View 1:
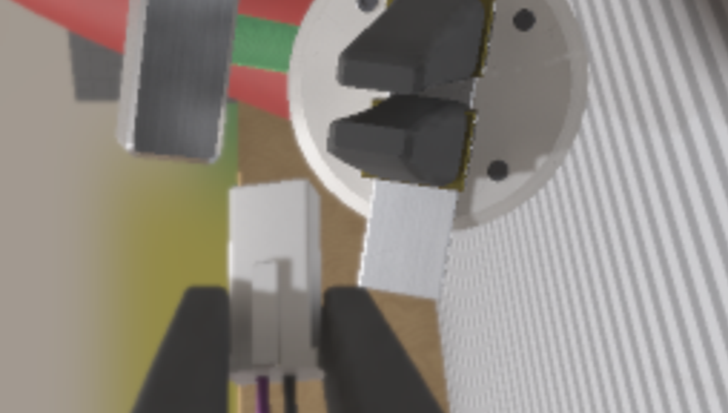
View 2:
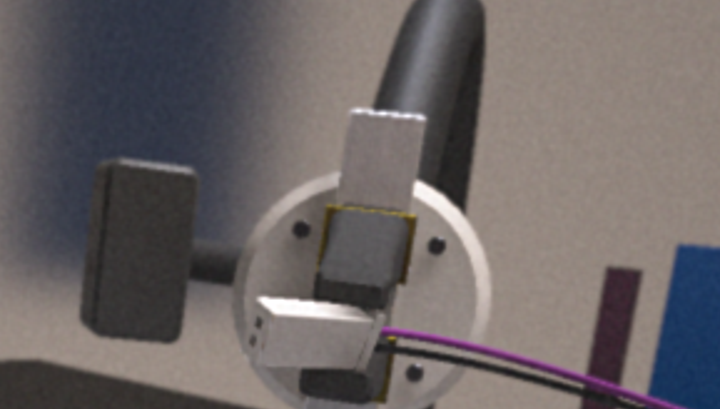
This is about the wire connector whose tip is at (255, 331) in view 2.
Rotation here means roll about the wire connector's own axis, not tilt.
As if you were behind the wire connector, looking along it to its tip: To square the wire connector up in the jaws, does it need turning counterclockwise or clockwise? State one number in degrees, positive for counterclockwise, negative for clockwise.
-18
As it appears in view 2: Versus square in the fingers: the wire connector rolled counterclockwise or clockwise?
clockwise
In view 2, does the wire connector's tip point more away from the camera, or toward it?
toward
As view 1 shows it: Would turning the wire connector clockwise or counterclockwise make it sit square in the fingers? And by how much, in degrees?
clockwise, 18 degrees
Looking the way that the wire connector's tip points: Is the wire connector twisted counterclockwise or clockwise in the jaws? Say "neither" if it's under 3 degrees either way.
counterclockwise
